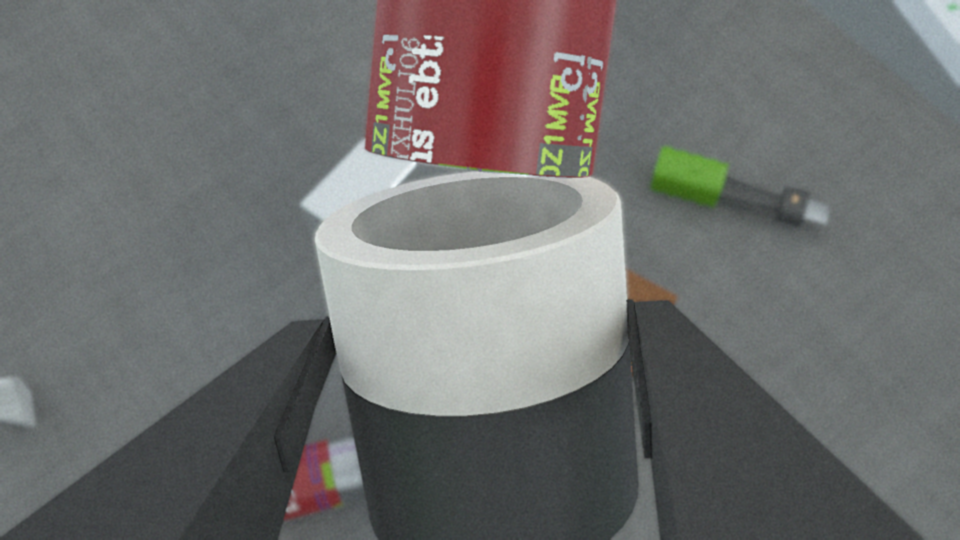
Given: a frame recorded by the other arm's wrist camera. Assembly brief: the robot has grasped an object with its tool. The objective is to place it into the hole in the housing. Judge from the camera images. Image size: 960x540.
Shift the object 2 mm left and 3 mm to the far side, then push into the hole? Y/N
No. Swing the object's rear end 14° left and 10° to the near side, pivoting on its tip. Then make that move, and push it straight in.
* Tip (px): x=478, y=164
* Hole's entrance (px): x=466, y=210
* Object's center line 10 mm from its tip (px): x=488, y=74
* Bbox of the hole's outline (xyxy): [351, 177, 582, 251]
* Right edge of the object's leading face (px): x=590, y=176
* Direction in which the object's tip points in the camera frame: [-0.11, 0.98, 0.18]
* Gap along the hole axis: 6 mm
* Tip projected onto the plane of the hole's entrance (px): x=484, y=214
